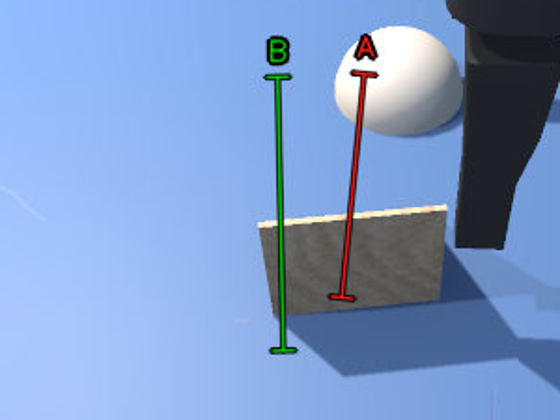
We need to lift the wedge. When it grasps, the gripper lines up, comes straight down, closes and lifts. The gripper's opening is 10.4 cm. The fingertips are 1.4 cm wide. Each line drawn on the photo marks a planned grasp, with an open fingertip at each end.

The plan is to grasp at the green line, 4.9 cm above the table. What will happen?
The fingers miss it, and close on air.
